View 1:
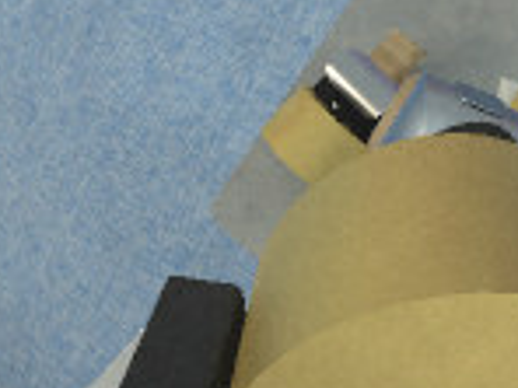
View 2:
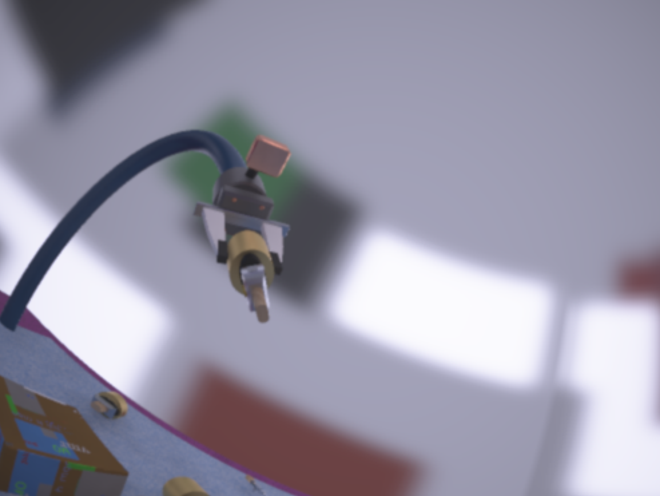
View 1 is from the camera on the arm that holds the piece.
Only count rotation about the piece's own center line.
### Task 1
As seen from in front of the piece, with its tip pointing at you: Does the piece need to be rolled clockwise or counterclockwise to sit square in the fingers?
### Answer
clockwise
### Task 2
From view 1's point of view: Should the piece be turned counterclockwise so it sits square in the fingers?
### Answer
yes
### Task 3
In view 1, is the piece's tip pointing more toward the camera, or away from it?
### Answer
away
